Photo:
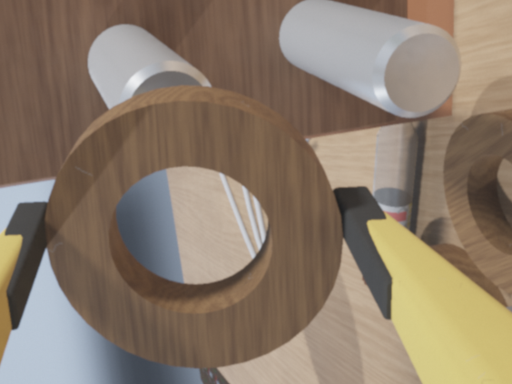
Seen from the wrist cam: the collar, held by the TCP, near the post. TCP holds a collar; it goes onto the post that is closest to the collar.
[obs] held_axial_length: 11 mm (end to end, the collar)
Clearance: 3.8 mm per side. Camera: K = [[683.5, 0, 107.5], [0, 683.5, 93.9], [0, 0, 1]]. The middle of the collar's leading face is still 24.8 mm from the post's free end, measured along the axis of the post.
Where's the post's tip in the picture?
[169, 112]
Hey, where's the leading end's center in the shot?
[190, 217]
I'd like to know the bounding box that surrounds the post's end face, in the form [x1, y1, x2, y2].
[127, 70, 209, 152]
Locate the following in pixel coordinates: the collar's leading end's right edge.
[332, 227]
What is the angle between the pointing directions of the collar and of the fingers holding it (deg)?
4°
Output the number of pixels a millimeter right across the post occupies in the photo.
4.0
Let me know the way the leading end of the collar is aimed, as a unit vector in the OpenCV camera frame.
[0.15, -0.28, 0.95]
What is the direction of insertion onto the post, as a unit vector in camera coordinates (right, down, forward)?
[-0.15, -0.24, 0.96]
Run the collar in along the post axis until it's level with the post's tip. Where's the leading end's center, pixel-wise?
[164, 175]
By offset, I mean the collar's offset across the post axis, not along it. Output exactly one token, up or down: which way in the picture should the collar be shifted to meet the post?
up
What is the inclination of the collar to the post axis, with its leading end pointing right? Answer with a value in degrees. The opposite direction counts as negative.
17
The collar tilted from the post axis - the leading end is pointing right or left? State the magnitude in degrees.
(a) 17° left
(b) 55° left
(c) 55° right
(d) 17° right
d
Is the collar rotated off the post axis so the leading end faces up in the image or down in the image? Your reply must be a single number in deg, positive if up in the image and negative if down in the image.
2
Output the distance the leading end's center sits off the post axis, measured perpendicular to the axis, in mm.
16 mm
